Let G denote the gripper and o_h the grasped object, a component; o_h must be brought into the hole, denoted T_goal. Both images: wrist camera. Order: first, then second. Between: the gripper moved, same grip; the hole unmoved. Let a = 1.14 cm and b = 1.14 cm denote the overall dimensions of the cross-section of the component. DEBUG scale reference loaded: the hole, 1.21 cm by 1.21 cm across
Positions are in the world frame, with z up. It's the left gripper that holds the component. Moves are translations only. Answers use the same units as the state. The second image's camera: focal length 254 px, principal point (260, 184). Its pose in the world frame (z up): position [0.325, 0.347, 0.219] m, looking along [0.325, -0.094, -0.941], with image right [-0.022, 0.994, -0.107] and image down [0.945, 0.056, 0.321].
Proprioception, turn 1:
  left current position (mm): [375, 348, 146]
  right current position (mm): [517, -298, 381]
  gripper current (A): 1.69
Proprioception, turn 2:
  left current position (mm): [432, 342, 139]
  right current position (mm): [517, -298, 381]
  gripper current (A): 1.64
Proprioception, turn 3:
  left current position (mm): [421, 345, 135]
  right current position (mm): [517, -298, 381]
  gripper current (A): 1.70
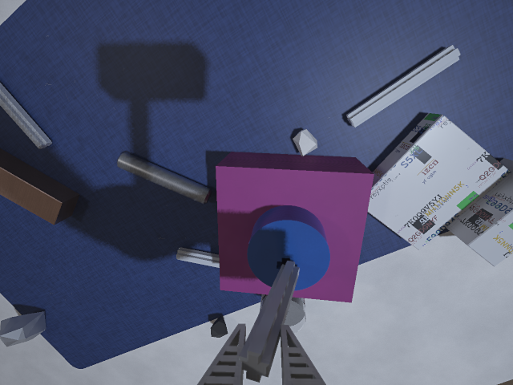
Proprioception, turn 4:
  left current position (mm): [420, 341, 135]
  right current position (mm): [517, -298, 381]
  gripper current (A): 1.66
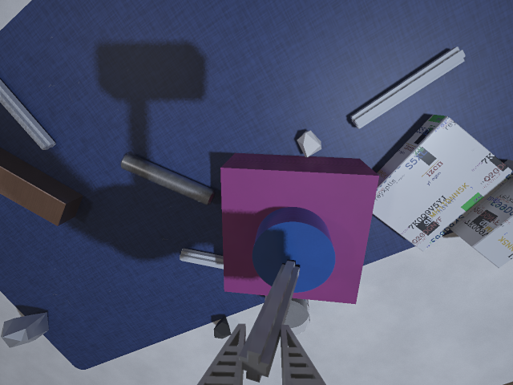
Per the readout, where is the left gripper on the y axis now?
341 mm
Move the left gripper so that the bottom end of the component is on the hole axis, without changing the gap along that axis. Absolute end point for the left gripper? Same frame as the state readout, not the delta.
[420, 341, 135]
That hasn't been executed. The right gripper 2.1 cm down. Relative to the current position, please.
[0, 0, -21]
